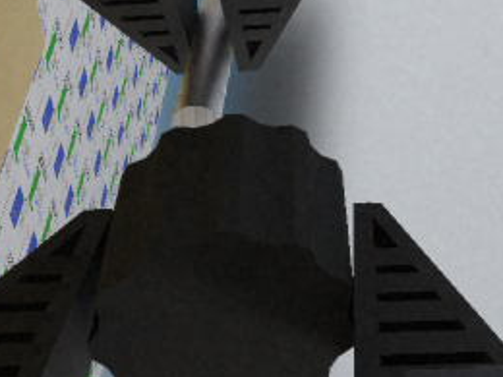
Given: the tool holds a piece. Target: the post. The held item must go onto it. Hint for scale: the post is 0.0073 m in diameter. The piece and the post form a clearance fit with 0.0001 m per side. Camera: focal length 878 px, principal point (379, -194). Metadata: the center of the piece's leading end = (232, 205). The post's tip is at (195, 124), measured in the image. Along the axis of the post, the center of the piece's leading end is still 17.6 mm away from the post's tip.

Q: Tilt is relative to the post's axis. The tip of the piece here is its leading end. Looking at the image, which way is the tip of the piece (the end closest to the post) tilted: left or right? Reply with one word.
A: left

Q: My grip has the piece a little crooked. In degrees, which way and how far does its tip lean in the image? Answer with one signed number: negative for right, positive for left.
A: 4°

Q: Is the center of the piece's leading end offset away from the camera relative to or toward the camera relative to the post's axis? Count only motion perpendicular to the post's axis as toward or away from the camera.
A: toward

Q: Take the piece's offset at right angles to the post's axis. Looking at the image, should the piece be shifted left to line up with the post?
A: Yes

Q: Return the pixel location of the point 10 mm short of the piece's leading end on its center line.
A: (229, 269)

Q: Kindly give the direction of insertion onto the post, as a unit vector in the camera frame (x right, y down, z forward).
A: [-0.04, -0.37, 0.93]

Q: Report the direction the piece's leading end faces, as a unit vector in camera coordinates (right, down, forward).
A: [-0.11, -0.37, 0.92]

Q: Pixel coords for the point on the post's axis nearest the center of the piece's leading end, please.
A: (174, 217)

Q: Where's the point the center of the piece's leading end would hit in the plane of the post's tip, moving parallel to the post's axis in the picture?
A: (246, 114)
